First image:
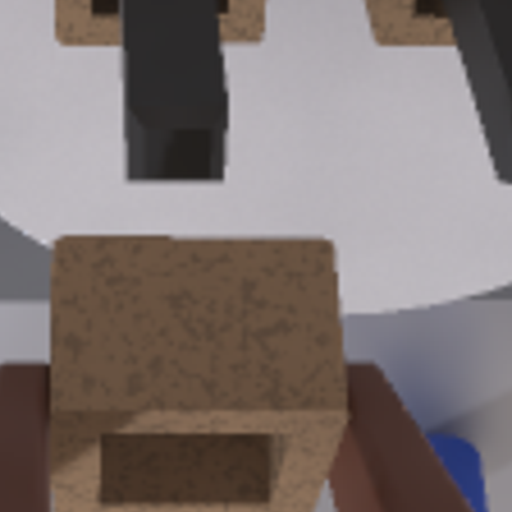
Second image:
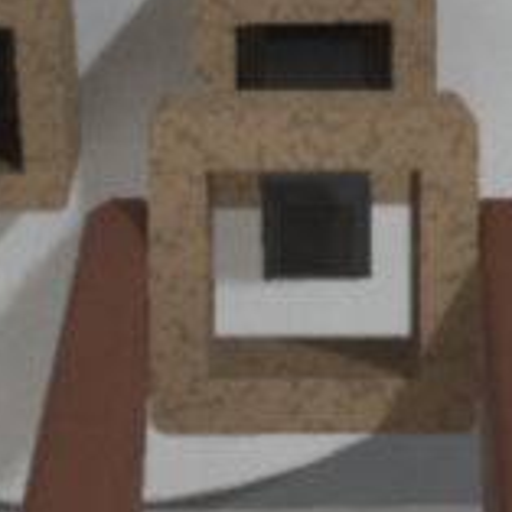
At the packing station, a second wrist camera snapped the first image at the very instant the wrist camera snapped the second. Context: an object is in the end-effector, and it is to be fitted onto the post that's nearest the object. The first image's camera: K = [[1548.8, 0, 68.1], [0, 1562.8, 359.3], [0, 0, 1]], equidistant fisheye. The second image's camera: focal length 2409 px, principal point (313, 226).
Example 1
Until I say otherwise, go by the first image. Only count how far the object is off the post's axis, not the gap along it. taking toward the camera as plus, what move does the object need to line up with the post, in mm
+5.1 mm

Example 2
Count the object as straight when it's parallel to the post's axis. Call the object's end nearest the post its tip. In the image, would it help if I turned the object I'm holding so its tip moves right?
No

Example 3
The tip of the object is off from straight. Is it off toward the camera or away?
toward

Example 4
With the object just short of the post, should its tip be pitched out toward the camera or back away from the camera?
Back away from the camera
